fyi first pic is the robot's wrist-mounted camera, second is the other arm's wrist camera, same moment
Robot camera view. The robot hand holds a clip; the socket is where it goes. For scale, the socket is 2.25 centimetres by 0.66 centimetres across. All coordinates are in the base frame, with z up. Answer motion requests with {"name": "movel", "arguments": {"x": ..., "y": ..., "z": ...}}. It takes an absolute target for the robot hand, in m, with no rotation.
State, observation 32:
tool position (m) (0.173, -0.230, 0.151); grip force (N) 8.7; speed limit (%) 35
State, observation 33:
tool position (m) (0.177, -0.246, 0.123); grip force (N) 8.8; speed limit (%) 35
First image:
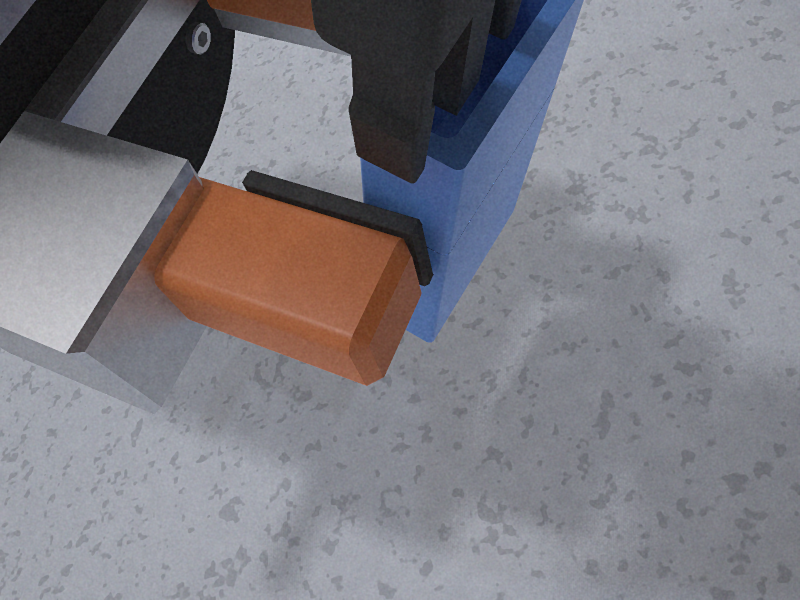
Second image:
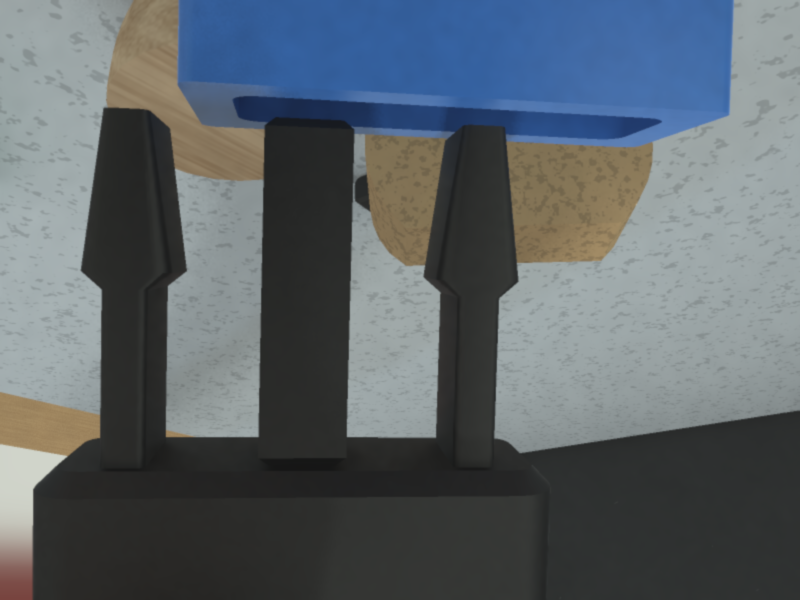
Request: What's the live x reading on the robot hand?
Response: 0.177
